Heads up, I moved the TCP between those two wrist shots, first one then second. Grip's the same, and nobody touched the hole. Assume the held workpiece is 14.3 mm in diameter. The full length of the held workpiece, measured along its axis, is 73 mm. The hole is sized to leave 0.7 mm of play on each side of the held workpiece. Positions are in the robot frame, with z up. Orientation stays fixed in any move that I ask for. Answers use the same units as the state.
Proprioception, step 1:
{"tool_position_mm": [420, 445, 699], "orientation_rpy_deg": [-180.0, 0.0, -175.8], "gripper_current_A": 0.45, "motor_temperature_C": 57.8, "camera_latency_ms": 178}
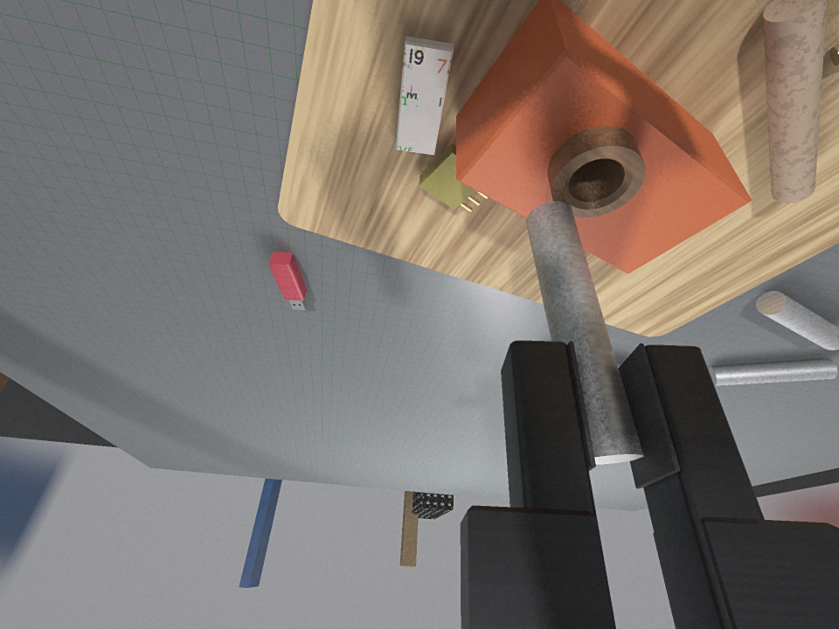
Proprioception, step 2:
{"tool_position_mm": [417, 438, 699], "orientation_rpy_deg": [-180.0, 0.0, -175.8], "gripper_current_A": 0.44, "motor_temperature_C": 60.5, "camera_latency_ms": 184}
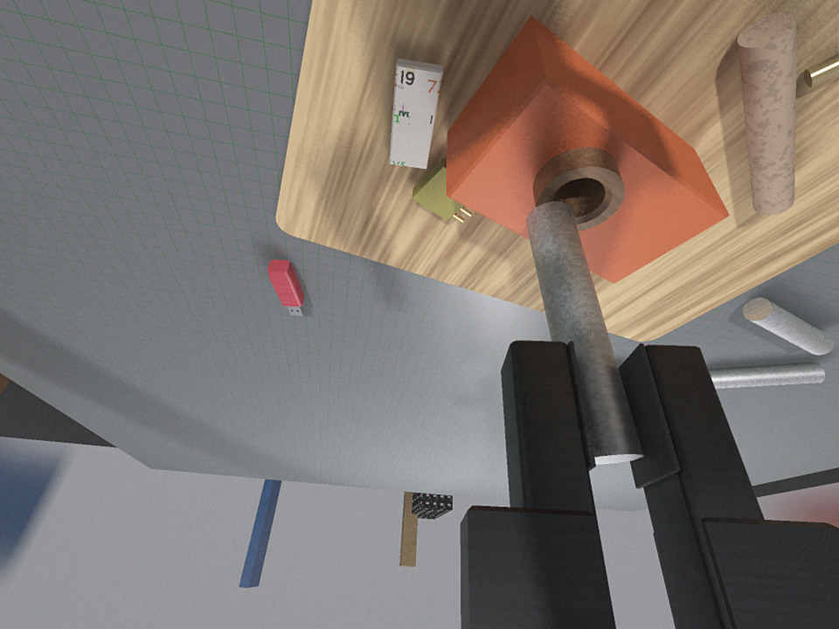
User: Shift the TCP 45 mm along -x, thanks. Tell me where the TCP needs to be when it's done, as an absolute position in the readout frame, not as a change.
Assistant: [372, 438, 699]

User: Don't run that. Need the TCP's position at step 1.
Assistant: [420, 445, 699]
